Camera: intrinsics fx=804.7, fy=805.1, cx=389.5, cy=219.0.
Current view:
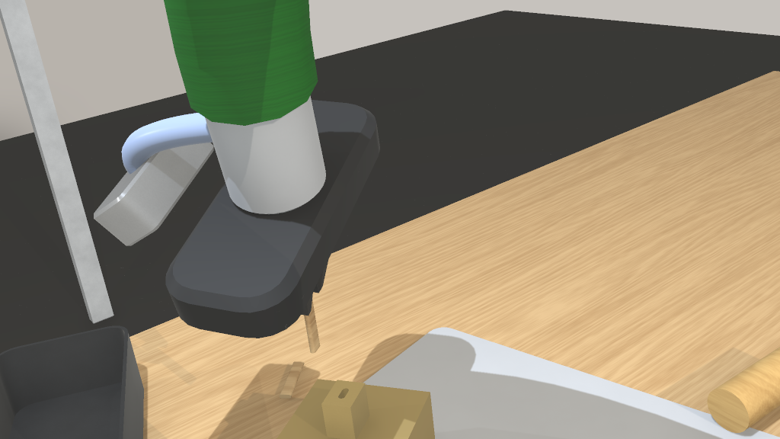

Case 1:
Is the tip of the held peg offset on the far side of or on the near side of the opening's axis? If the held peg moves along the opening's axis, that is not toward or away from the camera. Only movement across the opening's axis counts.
far side
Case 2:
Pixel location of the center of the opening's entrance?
[343, 393]
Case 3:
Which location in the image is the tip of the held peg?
[315, 348]
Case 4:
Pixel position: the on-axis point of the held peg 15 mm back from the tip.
[311, 325]
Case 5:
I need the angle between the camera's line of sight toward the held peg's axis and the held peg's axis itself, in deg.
58.1
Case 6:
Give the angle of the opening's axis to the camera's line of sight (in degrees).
54.8
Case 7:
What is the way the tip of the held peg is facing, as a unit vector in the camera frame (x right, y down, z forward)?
[0.11, 0.91, 0.40]
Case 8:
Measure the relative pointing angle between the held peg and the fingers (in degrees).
19.1
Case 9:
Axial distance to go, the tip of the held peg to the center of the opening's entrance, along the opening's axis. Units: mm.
27.8 mm
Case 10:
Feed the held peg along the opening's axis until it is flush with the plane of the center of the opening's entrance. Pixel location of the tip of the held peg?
[322, 390]
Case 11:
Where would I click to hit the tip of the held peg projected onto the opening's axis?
[337, 351]
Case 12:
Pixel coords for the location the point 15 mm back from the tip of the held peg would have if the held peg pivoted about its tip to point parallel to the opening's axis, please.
[311, 325]
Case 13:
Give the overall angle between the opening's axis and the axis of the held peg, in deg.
0.0
